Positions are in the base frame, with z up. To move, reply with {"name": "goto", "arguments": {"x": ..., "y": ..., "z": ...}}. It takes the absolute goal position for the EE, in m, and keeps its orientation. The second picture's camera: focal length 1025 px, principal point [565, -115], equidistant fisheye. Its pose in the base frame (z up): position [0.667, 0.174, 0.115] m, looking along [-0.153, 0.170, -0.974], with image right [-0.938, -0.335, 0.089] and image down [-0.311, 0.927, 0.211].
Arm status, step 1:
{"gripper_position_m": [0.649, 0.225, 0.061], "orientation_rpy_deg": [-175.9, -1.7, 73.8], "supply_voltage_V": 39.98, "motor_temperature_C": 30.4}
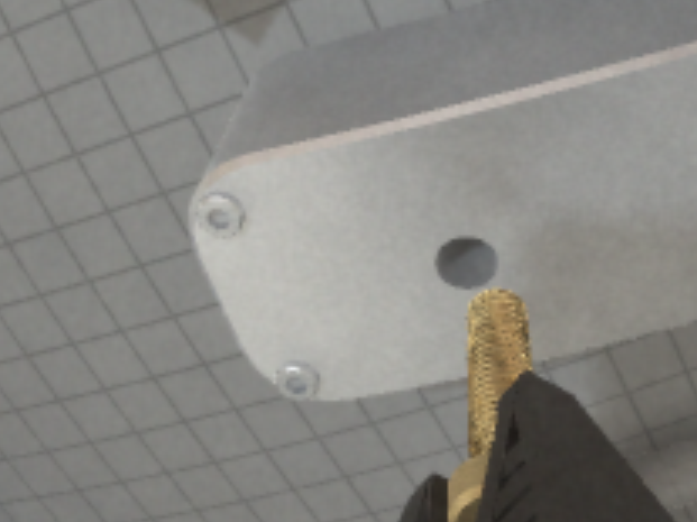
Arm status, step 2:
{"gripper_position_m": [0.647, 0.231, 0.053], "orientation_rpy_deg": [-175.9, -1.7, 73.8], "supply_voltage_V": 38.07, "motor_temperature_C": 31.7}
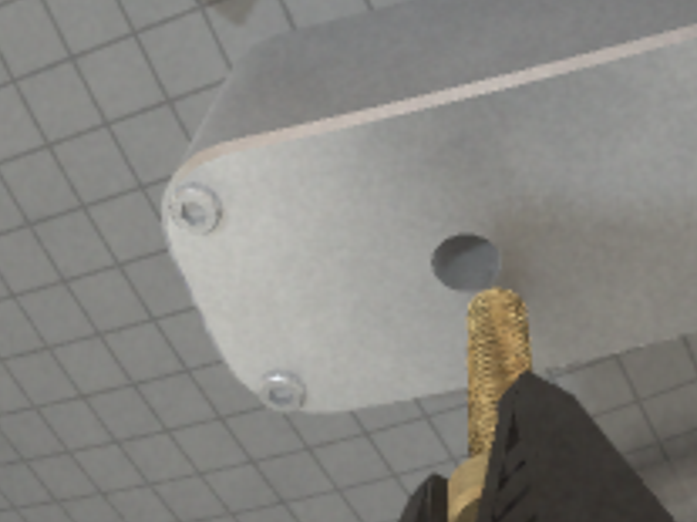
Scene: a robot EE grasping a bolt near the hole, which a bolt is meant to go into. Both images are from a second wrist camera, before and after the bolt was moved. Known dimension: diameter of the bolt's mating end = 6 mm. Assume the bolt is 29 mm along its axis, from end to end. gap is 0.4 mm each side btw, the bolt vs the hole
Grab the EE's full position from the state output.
[0.647, 0.231, 0.053]
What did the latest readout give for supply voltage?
38.07 V
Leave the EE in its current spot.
{"name": "goto", "arguments": {"x": 0.647, "y": 0.231, "z": 0.053}}
